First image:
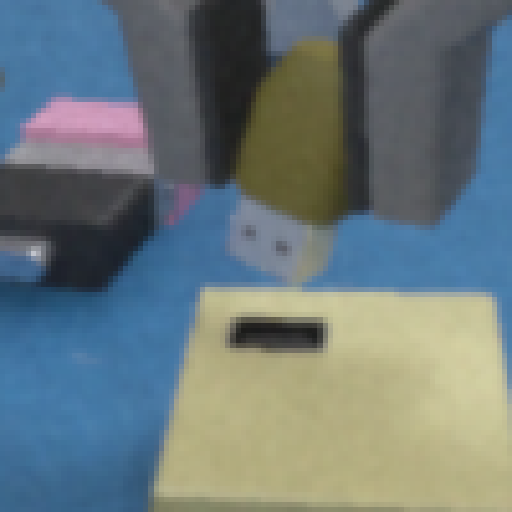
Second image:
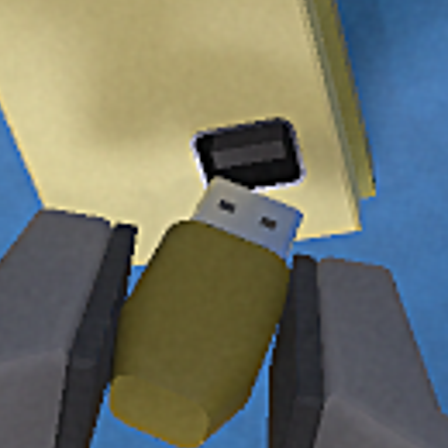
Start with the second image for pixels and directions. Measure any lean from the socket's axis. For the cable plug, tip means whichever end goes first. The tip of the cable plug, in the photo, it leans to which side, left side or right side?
right
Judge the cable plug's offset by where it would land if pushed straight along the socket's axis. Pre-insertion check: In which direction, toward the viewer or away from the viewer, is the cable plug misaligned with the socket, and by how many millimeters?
Away from the viewer, 1.1 mm
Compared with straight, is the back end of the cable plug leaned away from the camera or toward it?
Away from the camera
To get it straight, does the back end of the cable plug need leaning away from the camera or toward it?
Toward the camera
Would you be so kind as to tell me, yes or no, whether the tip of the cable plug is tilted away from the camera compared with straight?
No
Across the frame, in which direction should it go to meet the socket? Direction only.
left
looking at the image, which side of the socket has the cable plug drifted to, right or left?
right
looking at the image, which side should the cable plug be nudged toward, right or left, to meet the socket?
left
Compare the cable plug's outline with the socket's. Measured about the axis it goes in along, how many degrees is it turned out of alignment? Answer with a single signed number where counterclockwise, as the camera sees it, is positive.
-27.9 degrees
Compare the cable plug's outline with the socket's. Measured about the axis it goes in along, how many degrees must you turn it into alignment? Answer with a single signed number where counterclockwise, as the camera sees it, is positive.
+27.9 degrees
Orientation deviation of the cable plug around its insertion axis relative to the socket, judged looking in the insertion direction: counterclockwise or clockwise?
clockwise
